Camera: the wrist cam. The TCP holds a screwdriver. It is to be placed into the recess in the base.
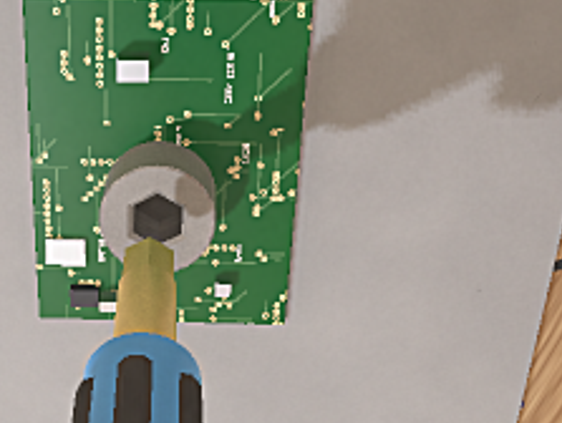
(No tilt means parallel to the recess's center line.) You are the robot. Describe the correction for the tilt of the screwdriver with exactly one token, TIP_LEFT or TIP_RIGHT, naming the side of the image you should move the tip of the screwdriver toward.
TIP_RIGHT
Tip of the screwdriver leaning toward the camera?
Yes
